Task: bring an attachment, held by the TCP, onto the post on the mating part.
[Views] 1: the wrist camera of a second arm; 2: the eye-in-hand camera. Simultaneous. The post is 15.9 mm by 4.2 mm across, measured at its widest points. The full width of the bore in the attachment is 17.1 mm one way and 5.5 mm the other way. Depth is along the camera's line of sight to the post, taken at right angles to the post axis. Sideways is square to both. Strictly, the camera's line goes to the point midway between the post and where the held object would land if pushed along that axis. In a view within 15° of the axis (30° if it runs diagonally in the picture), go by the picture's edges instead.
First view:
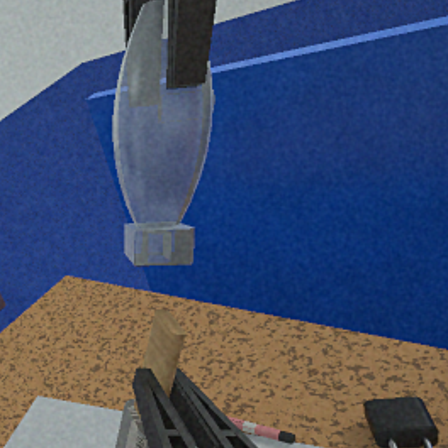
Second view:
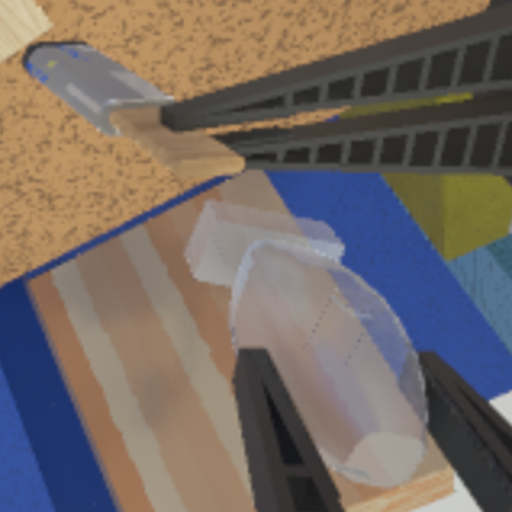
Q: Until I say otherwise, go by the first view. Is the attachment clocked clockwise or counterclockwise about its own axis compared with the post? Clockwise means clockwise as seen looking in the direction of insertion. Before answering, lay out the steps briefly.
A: Across its leading end, its midline runs from x=128, y=259 to x=183, y=257
Matched to the post, that would run from x=129, y=260 to x=181, y=257
So it's rolled about 12° clockwise
Answer: clockwise
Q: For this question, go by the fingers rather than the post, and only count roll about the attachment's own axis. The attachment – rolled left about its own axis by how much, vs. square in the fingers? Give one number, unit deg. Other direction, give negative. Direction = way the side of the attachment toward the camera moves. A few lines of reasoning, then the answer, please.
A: Across its leading end, its midline runs from x=128, y=259 to x=183, y=257
Square in the fingers, that would run from x=129, y=260 to x=181, y=257
So it's rolled about 12° left
Answer: +12
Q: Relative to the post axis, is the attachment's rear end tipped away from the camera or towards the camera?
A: away
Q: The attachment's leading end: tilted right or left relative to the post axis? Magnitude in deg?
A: right, 10°
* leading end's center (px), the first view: x=155, y=258
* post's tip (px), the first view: x=170, y=321
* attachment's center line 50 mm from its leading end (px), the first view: x=161, y=60
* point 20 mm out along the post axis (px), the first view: x=185, y=256
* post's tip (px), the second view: x=210, y=167
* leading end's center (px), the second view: x=255, y=239
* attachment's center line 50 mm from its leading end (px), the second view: x=350, y=403
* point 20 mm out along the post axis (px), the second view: x=261, y=203
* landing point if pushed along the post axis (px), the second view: x=206, y=201
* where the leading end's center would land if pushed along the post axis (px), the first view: x=142, y=321
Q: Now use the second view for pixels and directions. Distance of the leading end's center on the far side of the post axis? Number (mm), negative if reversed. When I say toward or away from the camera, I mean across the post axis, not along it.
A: +5.1
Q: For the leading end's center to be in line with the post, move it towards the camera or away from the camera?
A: towards
